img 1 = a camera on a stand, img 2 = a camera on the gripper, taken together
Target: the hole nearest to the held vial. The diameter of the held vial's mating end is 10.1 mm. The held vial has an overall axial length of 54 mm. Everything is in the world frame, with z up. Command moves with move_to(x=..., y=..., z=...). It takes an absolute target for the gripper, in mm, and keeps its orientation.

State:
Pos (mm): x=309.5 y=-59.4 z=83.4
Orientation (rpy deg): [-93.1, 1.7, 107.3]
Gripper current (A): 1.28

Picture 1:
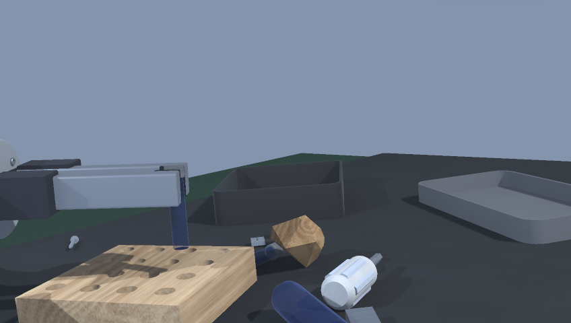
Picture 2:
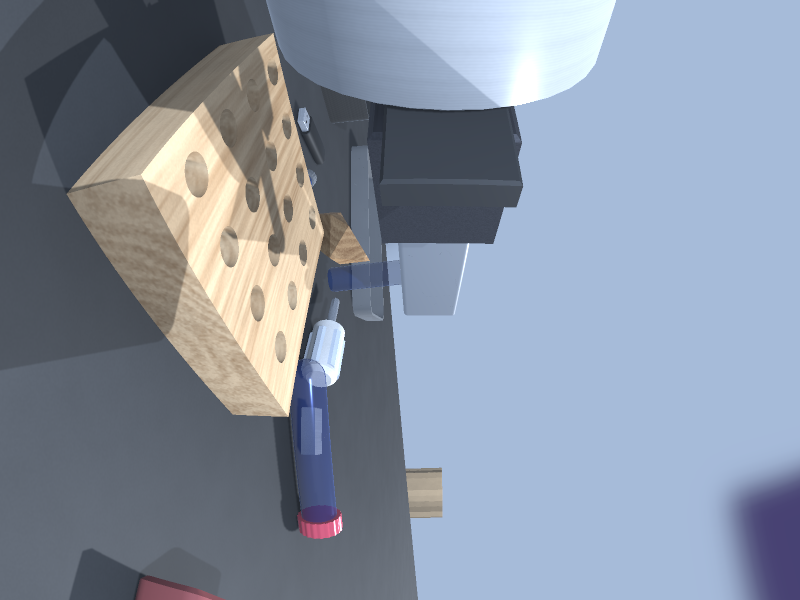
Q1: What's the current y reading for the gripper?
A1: -59.4

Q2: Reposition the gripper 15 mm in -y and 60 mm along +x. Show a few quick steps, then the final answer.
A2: Now at x=309.5 y=-59.4 z=83.4
Move by x=60.0 y=-15.0 z=0.0
x: 309.5 + 60.0 = 369.5
y: -59.4 - 15.0 = -74.4
z: 83.4 + 0.0 = 83.4
Answer: move_to(x=369.5, y=-74.4, z=83.4)
